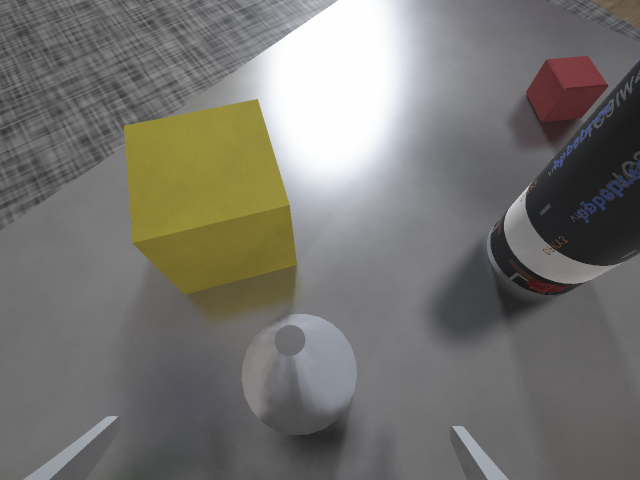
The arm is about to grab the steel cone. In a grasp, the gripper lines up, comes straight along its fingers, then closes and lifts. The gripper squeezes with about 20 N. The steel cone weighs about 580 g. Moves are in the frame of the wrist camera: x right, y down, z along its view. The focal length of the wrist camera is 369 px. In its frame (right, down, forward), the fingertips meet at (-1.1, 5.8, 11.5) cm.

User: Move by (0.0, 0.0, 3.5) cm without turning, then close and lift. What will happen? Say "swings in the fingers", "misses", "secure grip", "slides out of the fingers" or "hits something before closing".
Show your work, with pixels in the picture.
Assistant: Open fingertips: (166, 379) and (419, 386)
Their height above the table: 3.3 cm
Way in: clear.
The fingers overlap it by 1.2 cm from their tips.
They meet a corner or a slope.
That's too steep for friction to hold.
Answer: slides out of the fingers
